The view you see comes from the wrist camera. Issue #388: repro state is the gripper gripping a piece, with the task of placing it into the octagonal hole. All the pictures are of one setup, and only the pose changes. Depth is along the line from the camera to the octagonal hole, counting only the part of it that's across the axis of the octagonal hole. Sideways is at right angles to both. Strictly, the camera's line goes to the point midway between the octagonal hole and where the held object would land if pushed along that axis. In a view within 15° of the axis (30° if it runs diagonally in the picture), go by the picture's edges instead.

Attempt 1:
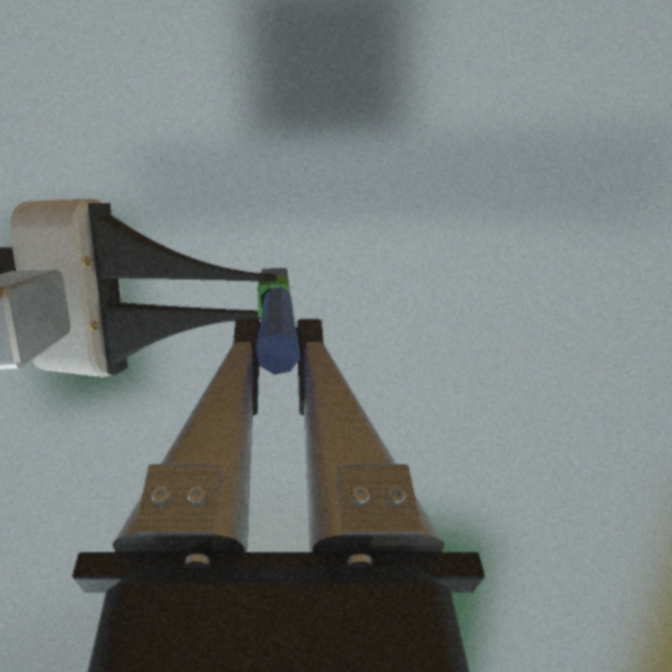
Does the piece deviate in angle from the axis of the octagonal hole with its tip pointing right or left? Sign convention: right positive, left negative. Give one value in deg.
0.0
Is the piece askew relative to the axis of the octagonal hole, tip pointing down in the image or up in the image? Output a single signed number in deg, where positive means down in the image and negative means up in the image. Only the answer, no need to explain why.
0.0
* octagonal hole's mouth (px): [273, 300]
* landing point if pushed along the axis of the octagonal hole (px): [278, 298]

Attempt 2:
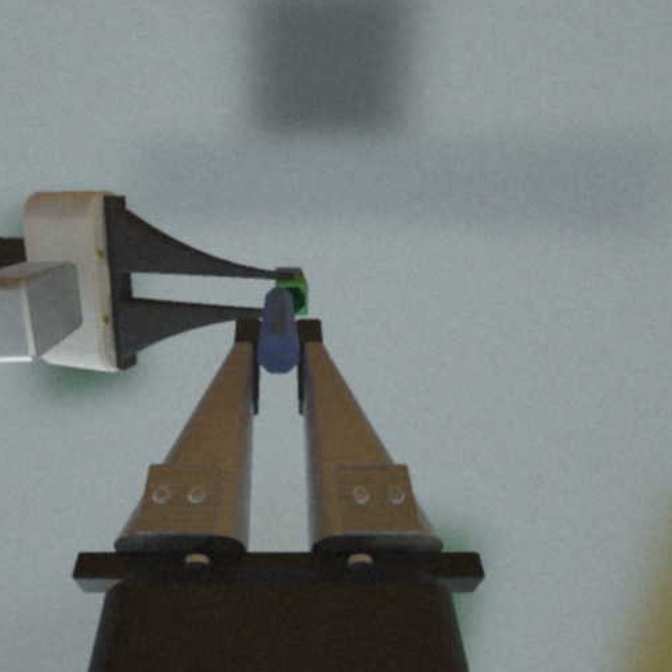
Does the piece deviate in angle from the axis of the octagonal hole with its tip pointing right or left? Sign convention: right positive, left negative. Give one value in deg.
+0.3
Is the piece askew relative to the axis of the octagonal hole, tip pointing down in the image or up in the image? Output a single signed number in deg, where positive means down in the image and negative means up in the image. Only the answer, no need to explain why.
0.0
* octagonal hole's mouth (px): [291, 299]
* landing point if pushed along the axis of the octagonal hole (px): [278, 299]

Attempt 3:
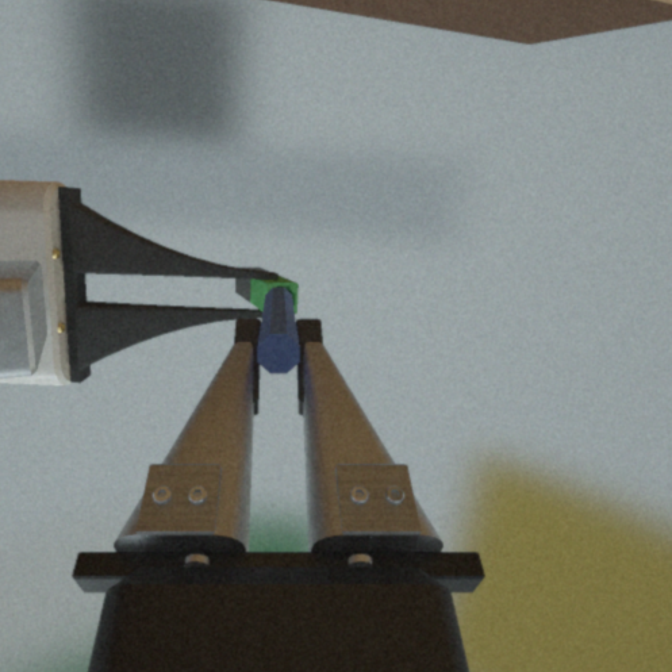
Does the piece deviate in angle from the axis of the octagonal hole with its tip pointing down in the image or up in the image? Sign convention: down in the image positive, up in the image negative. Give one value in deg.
-9.2
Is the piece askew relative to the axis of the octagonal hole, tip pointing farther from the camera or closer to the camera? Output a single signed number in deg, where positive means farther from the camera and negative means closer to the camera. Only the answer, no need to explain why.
+15.7
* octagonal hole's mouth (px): [282, 299]
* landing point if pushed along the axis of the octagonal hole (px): [276, 299]
